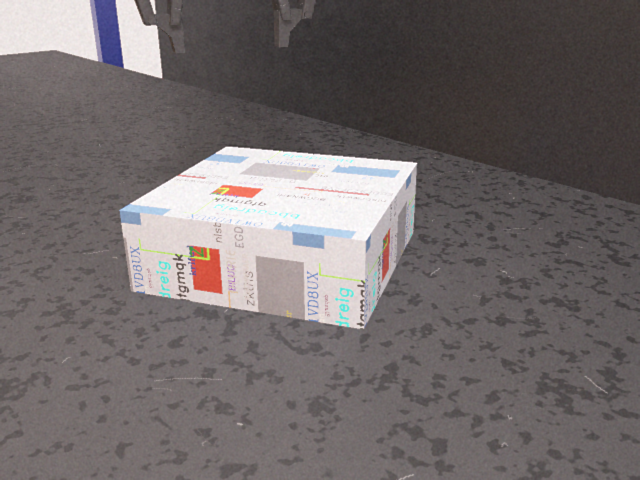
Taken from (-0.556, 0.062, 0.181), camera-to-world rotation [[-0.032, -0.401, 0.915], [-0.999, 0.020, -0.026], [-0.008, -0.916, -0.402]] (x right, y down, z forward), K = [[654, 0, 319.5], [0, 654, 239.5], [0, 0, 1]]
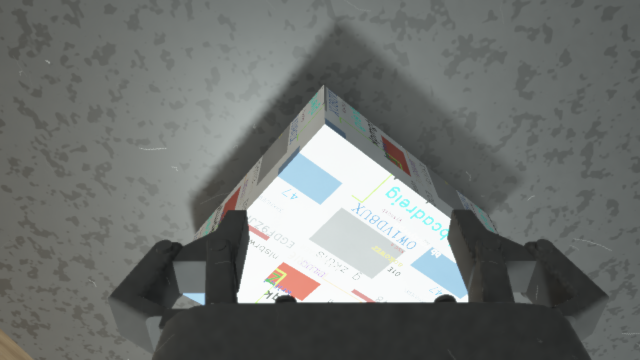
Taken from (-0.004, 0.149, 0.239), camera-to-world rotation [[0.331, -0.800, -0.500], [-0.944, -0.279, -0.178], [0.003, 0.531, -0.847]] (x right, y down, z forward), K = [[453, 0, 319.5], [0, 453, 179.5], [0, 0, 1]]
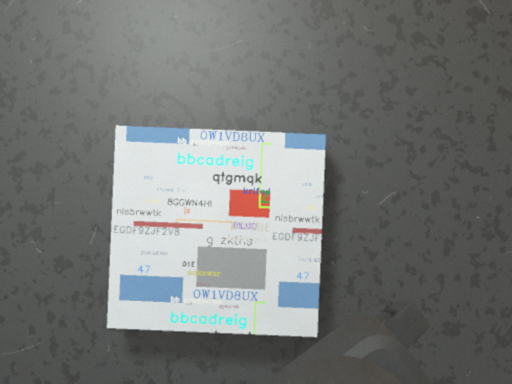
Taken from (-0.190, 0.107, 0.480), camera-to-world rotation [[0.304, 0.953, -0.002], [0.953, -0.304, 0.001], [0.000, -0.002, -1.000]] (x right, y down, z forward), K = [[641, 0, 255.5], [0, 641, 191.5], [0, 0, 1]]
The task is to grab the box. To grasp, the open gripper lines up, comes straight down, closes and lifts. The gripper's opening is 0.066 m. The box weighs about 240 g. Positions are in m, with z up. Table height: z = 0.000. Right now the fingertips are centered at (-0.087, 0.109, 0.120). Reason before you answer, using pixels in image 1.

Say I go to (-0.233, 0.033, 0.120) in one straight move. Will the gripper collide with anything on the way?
Path of the gripper's tip: (231, 48) to (360, 86)
Height above the table: 0.120 m to 0.120 m
Nothing is in the way.
Answer: No
